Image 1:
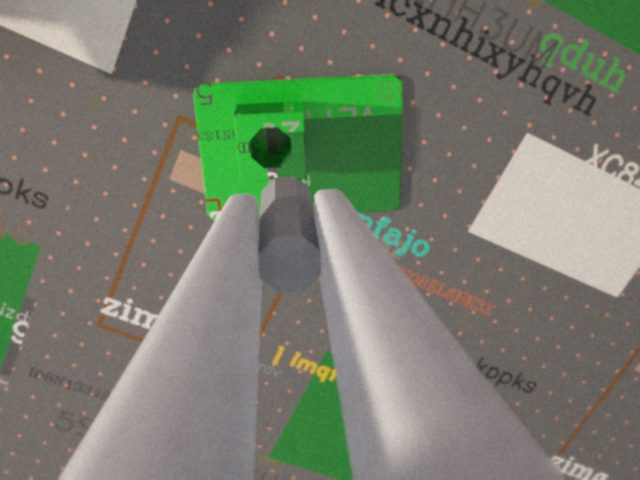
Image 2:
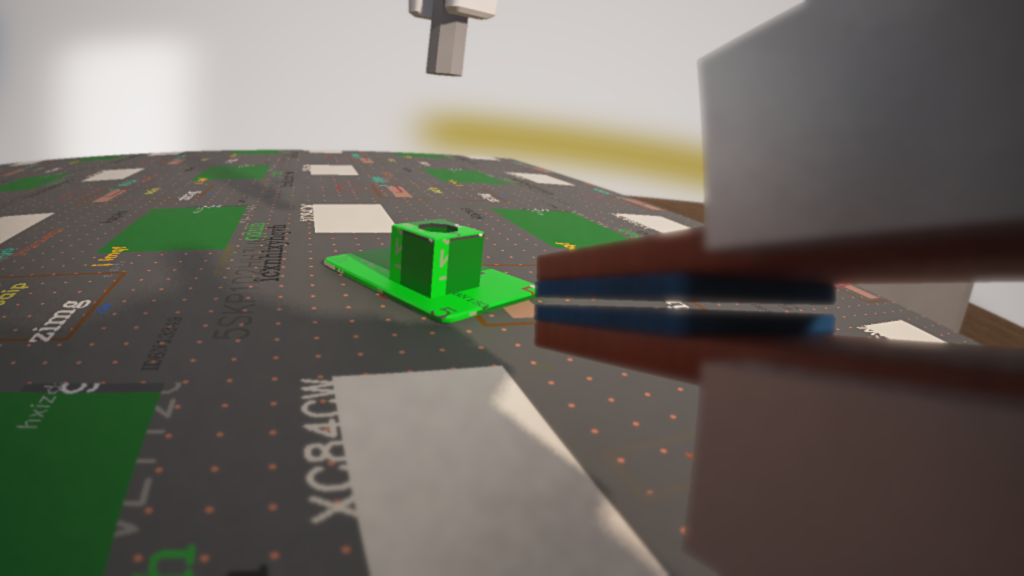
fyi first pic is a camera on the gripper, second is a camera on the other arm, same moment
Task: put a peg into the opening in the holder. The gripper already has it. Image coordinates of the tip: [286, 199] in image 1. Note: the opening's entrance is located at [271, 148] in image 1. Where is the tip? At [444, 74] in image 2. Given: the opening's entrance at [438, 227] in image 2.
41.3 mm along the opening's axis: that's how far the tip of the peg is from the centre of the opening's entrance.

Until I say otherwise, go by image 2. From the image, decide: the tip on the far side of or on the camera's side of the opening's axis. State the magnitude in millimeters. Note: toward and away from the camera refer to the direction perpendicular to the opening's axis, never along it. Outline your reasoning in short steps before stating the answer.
Image 2: tip at [444, 74], opening at [438, 227]
Image 1: tip at [286, 199], opening at [271, 148]
Let g be the gap along the axis, d the offset away from image 2's camera, and s the offset to the right in image 2
s ≈ -2.0 mm
In image 2 it looks 40.9 mm out along the axis: 0.98 g + 0.22 d = 40.9
In image 1 it looks 3.2 mm across the axis (right is positive): 0.8 d - 0.6 s = 3.2
Solving: g = 41.2 mm, d = 2.5 mm
So: Far side, 2.5 mm
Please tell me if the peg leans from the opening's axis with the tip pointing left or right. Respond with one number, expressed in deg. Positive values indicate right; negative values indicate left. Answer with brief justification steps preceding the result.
Tip at [444, 74]
10 mm back along its center line: [447, 38]
If it were straight, that would be at [447, 38]
The difference has a component of 0.0 px left
At about 3.81 px/mm, that's 0.0 / 3.81 = 0.0 mm
Its back end leans asin(0.0 / 10) = 0° that way
So: 0
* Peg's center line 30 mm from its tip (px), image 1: [289, 264]
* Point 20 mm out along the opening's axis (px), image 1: [270, 169]
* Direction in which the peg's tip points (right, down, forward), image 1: [-0.07, -0.39, 0.92]
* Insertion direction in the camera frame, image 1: [-0.07, -0.39, 0.92]
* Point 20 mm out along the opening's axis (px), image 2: [444, 154]
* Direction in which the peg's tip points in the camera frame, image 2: [-0.11, 0.94, 0.33]
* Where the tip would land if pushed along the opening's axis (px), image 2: [430, 225]
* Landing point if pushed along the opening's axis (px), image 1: [283, 148]
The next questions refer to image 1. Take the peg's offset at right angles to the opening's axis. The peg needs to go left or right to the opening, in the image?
Left
